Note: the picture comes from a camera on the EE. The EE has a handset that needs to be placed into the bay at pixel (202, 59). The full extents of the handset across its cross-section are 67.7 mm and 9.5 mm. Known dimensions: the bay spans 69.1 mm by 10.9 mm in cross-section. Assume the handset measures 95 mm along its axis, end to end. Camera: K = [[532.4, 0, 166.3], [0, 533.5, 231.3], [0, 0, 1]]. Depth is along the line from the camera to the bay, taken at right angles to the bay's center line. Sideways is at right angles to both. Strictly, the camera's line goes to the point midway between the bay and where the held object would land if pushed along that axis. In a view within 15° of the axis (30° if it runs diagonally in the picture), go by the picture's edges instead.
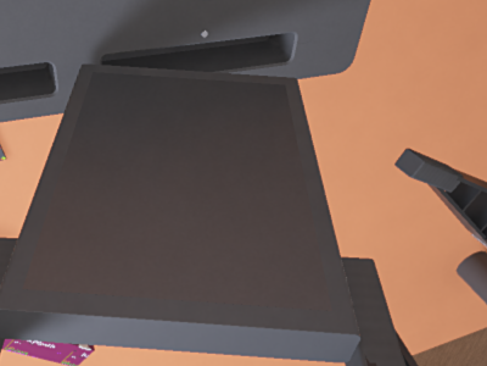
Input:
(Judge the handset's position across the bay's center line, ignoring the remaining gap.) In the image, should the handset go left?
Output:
No
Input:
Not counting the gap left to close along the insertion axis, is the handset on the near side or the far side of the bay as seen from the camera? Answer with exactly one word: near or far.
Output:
near
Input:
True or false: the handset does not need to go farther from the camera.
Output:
False
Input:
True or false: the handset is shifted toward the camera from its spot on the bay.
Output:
True
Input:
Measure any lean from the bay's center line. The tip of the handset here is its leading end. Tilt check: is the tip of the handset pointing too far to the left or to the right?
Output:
right
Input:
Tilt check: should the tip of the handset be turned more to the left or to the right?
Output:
left
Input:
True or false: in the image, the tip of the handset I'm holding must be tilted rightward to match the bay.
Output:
False
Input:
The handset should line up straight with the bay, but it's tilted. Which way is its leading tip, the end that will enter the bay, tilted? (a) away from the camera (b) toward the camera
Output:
a
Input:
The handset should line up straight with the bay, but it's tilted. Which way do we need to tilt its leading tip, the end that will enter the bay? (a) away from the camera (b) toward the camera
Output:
b
